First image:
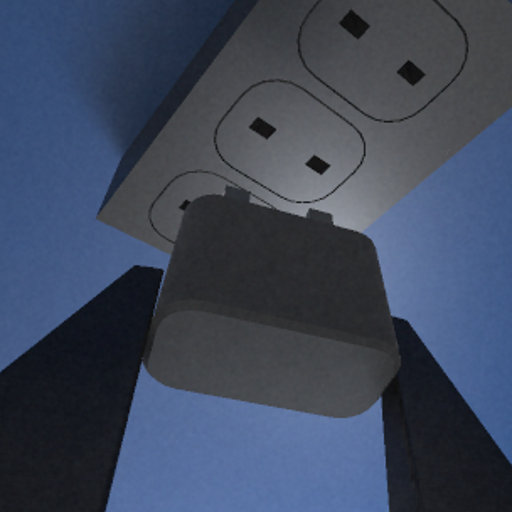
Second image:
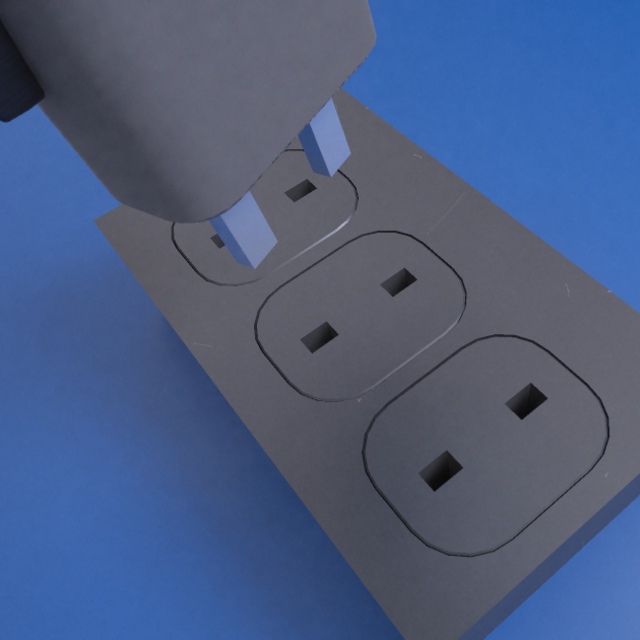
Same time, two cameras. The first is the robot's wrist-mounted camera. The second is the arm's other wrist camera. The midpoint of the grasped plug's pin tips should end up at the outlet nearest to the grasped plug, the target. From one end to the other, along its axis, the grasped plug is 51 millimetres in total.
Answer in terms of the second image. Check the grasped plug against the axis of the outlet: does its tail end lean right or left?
left
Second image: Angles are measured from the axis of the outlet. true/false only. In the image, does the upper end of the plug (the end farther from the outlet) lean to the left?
true
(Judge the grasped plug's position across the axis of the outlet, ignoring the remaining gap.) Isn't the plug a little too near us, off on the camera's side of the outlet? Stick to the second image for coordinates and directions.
Yes
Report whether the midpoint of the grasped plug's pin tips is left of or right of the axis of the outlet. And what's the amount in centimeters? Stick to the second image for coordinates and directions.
left, 0.54 cm
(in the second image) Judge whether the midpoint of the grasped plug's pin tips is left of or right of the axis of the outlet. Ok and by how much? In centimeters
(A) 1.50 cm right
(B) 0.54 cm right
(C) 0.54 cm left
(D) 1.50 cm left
C
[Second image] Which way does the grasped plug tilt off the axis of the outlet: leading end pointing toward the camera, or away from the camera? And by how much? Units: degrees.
toward, 3°
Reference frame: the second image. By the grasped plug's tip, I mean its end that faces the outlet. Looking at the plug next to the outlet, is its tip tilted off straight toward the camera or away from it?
Its tip is tilted off toward the camera.
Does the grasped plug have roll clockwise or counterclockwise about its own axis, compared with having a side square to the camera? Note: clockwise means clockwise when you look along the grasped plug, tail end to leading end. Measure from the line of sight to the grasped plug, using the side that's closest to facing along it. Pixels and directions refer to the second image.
counterclockwise
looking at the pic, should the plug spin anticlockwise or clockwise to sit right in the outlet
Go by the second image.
clockwise
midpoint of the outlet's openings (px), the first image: [291, 147]
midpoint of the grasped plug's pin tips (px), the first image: [277, 204]
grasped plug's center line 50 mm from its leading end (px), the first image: [273, 364]
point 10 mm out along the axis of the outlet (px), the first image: [291, 165]
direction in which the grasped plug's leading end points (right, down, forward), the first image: [-0.03, -0.56, 0.83]
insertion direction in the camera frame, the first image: [-0.04, -0.64, 0.77]
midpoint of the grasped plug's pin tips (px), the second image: [297, 207]
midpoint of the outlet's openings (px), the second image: [359, 309]
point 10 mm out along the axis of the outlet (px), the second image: [351, 279]
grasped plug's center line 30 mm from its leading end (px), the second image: [211, 30]
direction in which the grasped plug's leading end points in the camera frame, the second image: [0.19, 0.49, 0.85]
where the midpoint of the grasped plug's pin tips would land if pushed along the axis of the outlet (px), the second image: [337, 320]
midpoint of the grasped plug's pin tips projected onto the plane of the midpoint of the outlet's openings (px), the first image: [278, 136]
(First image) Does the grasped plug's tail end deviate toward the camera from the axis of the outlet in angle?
yes
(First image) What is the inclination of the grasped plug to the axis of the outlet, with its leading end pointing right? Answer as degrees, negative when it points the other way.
0
